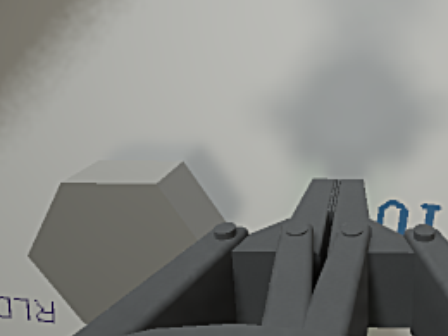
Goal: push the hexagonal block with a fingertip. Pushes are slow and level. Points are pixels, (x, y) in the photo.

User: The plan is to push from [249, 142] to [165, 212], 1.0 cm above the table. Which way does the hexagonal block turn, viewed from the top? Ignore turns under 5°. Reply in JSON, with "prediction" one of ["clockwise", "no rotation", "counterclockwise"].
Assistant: {"prediction": "no rotation"}
